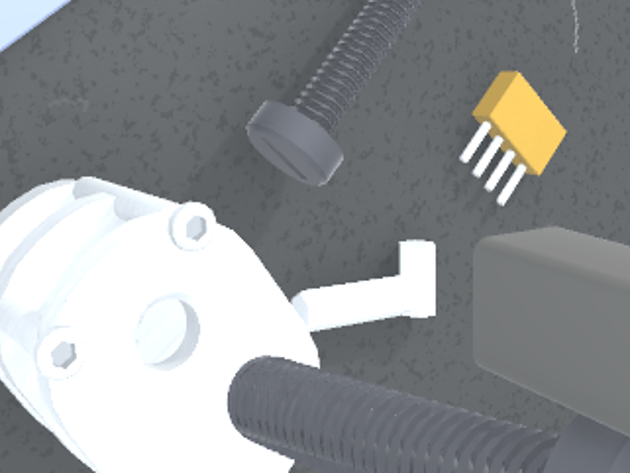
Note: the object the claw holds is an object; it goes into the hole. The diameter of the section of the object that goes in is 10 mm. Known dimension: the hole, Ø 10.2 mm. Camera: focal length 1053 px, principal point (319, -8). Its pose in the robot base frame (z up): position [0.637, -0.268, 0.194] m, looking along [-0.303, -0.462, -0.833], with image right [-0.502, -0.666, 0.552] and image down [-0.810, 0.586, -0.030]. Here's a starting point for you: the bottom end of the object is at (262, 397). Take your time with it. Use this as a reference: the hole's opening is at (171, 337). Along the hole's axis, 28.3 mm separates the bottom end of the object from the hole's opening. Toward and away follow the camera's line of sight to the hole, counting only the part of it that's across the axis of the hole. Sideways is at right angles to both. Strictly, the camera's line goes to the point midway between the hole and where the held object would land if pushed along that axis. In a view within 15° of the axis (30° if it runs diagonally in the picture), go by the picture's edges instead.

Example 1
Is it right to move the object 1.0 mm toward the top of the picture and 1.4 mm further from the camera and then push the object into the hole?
Not yet. Tilt the object's rear end 5° toward the bottom of the picture and 6° further from the camera, pivoting on its tip. Then make that move, and guide it straight in.
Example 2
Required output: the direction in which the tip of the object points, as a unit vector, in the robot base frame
[-0.13, 0.04, -0.99]
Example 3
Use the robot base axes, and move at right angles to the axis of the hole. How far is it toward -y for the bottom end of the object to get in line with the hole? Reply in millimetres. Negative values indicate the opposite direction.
1.4
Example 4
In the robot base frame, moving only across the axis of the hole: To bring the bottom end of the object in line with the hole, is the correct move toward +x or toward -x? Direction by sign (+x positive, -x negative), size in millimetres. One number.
-1.0
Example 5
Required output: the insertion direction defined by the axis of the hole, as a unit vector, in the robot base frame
[0.00, 0.00, -1.00]
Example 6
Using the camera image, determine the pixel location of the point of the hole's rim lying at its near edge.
(144, 321)
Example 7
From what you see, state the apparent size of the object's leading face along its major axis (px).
86 px
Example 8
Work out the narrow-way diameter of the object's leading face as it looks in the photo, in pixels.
70 px
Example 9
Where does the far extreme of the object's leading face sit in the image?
(293, 414)
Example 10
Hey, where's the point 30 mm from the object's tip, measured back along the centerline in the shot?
(408, 449)
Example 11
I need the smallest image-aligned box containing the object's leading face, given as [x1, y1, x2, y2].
[225, 355, 297, 440]
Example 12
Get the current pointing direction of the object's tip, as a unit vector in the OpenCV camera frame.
[-0.51, 0.16, 0.85]
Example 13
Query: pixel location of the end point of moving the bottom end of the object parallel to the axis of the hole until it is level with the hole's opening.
(160, 339)
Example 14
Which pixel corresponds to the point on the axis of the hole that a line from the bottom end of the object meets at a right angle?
(274, 394)
